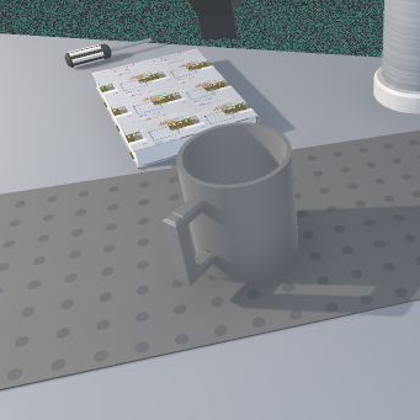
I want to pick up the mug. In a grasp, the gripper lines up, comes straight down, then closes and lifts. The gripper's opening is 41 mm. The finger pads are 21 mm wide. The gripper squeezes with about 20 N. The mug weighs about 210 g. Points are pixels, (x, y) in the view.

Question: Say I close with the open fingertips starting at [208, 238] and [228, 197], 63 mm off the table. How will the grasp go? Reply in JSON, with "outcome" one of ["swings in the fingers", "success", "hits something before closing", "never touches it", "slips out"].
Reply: {"outcome": "success"}
